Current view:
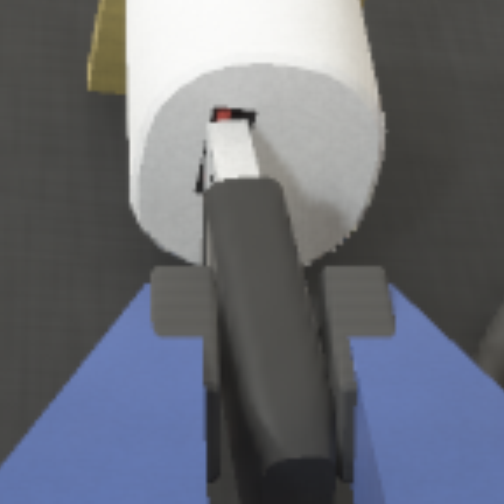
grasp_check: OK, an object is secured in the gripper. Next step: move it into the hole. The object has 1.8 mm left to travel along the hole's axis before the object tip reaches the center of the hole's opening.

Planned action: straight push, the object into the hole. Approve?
No. Tilt the object's tail end 4.3 degrees left, pivoting on its leading end. Turn it 9.5 degrees clockwise, as seen from its tail end. Then slide it straight in.
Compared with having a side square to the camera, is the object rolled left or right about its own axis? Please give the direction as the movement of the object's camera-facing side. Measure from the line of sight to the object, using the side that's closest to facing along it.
right
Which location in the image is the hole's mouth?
(225, 153)
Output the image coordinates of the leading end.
(225, 163)
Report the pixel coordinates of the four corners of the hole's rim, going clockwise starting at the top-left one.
(213, 105), (257, 110), (236, 198), (193, 194)
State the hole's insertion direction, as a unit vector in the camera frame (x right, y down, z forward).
[-0.04, -0.55, 0.84]
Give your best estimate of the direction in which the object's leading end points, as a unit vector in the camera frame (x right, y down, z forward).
[-0.11, -0.55, 0.83]
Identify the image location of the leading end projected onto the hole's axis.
(226, 163)
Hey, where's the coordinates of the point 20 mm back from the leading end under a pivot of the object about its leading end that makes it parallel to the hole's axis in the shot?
(237, 292)
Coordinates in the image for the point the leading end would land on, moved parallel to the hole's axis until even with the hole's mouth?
(225, 152)
